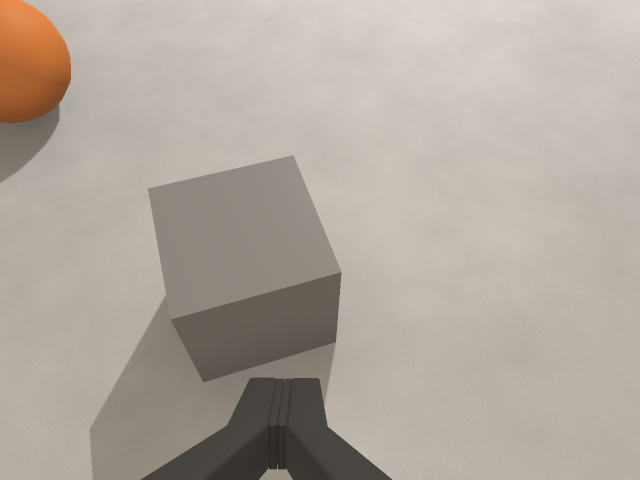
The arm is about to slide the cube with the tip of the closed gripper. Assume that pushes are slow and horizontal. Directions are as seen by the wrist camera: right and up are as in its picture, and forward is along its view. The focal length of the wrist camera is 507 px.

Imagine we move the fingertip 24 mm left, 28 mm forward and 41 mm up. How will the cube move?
It slides, and turns clockwise by about 20° (seen from above).

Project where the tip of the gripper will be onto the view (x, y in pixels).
(225, 262)

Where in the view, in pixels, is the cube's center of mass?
(247, 270)
